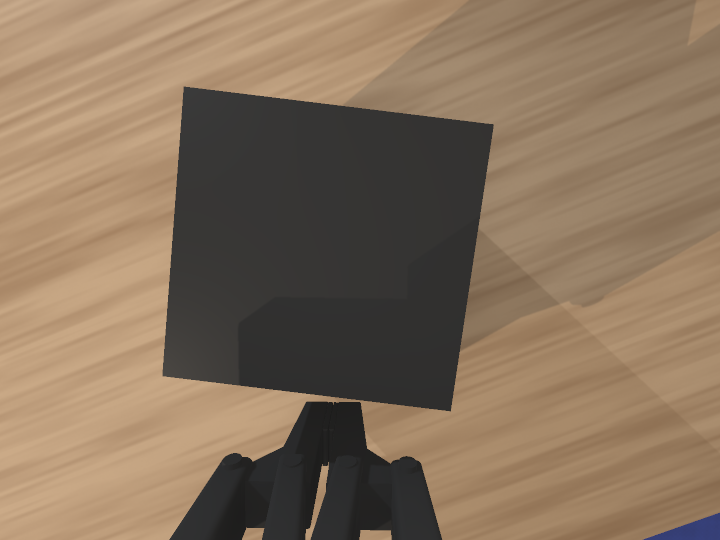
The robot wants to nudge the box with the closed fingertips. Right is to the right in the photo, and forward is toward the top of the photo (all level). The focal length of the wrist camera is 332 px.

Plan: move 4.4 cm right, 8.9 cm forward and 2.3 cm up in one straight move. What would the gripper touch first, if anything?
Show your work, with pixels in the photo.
Path of the gripper's tip: [333, 417] to [487, 147]
Height above the table: 1.8 cm to 4.1 cm
After 2.1 cm, a finger hits the box at [448, 405].
Answer: The box
